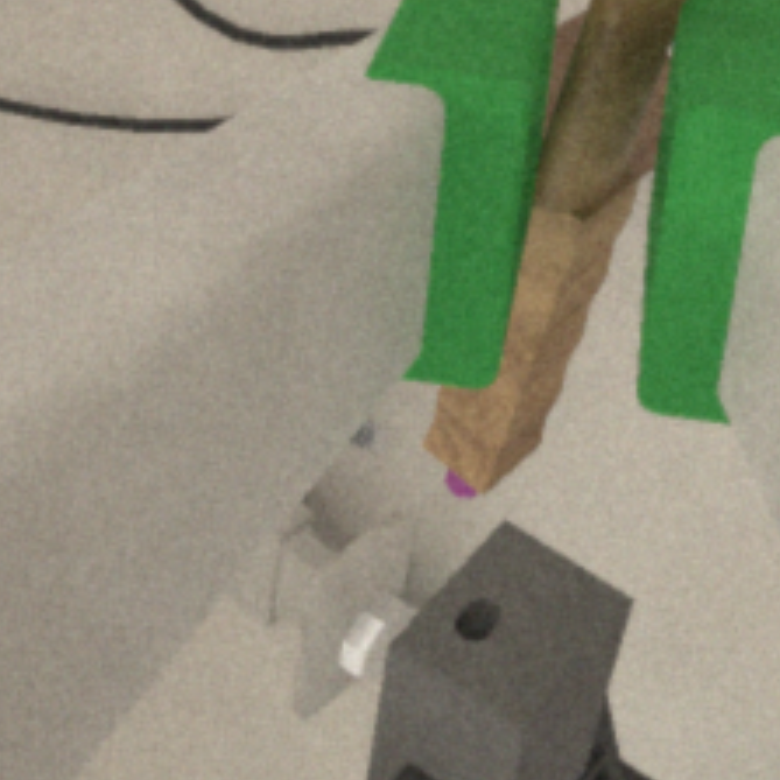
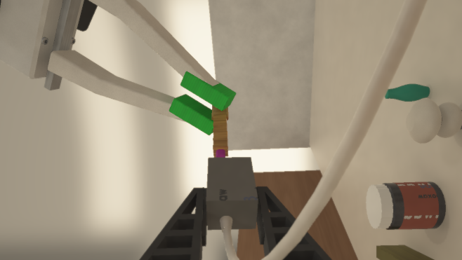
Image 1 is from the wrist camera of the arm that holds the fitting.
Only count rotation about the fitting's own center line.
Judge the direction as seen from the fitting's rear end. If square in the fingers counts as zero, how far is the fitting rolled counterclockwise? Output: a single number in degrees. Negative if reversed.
-31

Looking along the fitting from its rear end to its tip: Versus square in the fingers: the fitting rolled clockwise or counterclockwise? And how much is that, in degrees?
clockwise, 31°

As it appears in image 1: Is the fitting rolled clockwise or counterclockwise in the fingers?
clockwise

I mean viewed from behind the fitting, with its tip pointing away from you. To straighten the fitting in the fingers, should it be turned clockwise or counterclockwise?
counterclockwise
